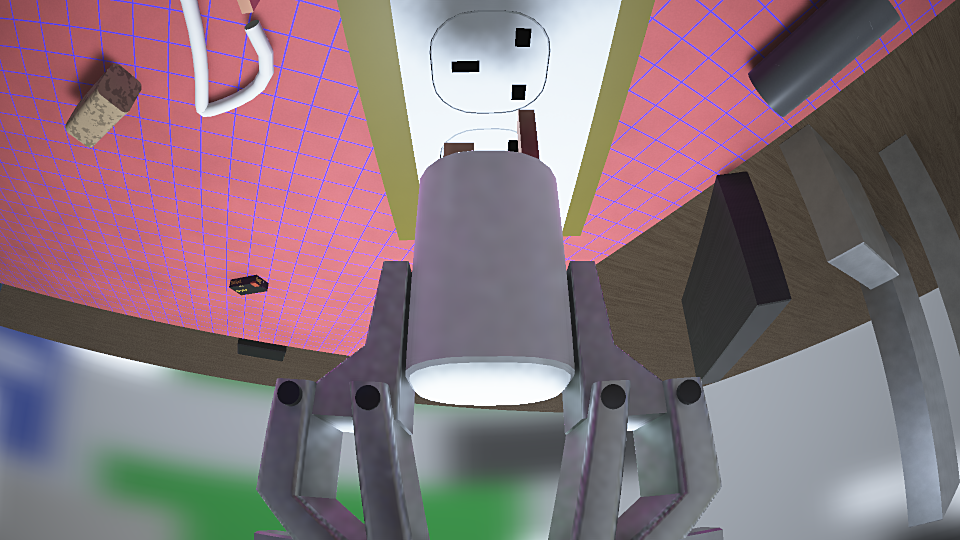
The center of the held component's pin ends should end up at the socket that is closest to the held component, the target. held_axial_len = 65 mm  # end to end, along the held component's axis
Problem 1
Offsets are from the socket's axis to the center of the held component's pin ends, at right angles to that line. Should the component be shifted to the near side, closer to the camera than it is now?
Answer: Yes
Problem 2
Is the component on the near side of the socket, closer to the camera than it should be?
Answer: No
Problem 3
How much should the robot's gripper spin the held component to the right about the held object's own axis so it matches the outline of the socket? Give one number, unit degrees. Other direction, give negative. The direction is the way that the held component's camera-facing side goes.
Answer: 0.0
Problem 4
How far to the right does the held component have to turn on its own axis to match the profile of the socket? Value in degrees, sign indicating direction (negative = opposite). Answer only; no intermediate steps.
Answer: 0.0
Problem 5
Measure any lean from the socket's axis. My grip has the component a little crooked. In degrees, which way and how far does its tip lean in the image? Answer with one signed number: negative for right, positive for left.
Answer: -1.7°
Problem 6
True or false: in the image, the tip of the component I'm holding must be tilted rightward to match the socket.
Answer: False
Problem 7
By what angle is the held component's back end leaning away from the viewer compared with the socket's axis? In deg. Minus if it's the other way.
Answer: -1.2
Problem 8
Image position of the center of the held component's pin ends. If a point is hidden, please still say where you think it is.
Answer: [487, 146]
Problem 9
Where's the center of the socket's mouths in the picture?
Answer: [490, 66]
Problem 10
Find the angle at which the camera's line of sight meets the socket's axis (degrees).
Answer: 38.0°
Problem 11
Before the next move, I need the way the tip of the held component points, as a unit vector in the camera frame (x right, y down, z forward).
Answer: [0.00, -0.88, 0.47]
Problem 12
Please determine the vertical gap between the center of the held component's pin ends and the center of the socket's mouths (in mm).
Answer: 31 mm
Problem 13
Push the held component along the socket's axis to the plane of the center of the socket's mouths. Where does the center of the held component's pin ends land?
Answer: [483, 74]
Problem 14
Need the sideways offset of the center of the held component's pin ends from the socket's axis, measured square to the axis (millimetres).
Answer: 4 mm
